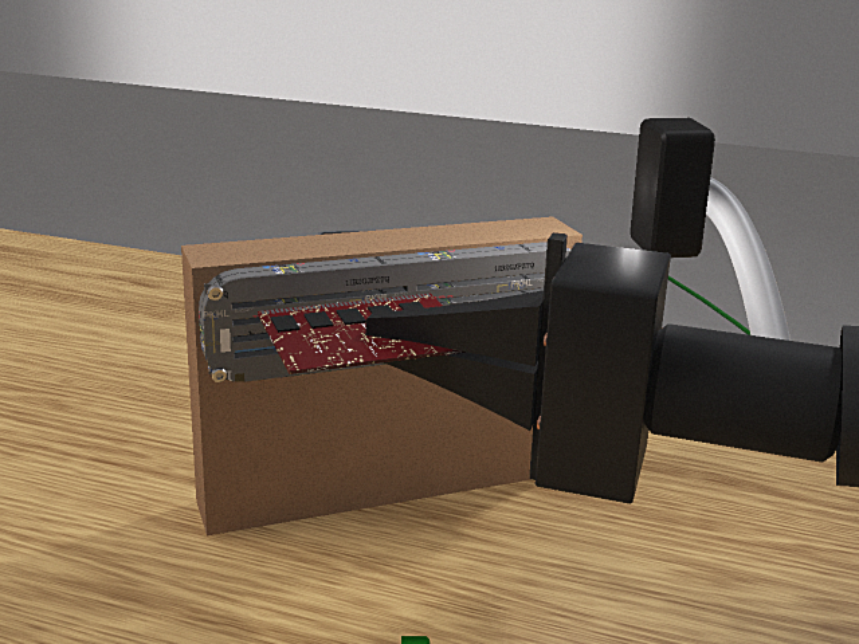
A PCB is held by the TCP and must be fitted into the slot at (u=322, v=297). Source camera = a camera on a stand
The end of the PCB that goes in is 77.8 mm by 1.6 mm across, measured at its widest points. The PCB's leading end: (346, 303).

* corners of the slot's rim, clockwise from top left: (233, 303), (405, 286), (405, 291), (234, 308)
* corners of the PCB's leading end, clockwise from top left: (261, 310), (427, 293), (427, 296), (261, 314)
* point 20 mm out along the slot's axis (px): (334, 314)
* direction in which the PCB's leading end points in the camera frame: [-0.35, -0.39, 0.85]

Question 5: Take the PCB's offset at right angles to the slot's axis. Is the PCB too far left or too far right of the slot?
right

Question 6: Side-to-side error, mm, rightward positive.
8.7 mm
